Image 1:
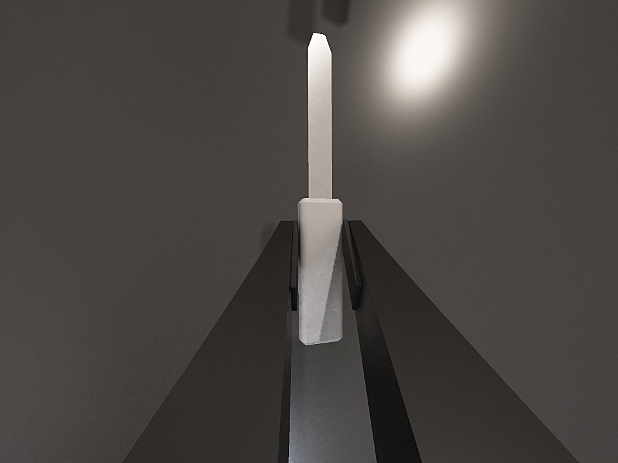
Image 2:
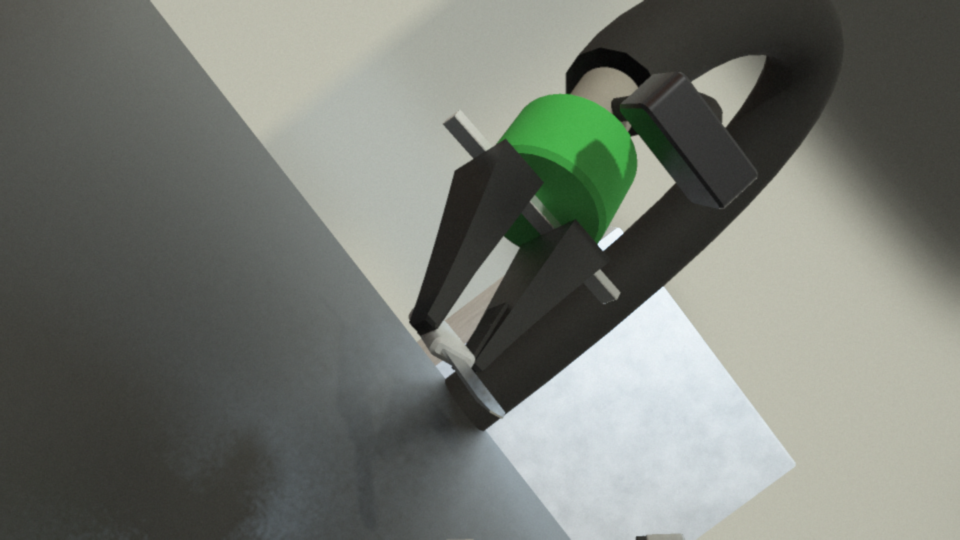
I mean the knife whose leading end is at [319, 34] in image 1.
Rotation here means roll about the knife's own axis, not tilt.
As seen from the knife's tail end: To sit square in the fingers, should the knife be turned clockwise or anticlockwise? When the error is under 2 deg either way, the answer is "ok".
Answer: Anticlockwise
